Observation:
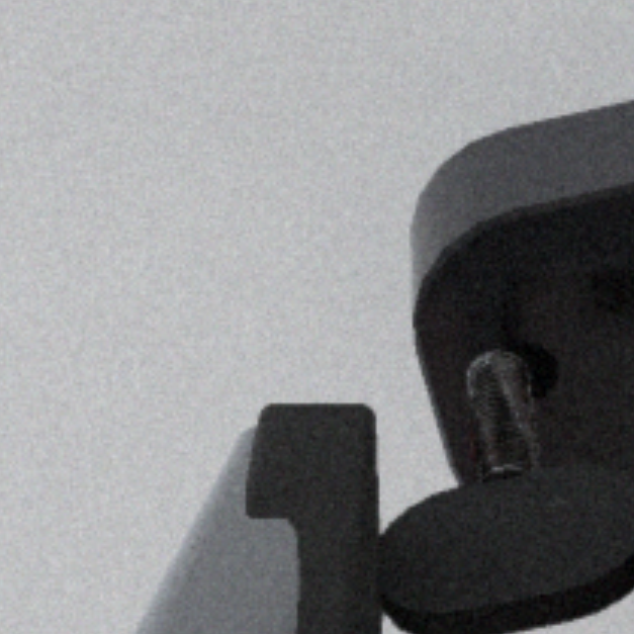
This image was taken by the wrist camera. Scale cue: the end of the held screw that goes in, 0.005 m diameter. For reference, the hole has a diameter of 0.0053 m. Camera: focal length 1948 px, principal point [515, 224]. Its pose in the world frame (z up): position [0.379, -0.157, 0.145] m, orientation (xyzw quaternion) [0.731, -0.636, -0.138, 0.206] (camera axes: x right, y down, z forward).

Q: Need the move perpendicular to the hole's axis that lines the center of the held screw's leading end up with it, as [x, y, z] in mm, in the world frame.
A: [0.3, -2.1, 0.0]

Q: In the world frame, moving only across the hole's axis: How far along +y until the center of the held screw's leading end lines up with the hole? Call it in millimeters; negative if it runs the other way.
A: -2

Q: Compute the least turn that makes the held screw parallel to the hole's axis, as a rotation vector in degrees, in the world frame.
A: [0, 0, 0]
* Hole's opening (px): [524, 373]
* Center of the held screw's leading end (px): [497, 375]
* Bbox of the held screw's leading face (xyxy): [467, 349, 527, 400]
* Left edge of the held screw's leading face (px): [467, 378]
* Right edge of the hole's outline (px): [557, 369]
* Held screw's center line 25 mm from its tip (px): [516, 574]
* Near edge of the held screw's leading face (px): [495, 349]
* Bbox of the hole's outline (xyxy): [491, 345, 557, 400]
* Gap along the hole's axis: 0 mm
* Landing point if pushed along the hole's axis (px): [497, 374]
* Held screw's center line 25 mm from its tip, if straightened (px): [516, 574]
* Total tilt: 0°
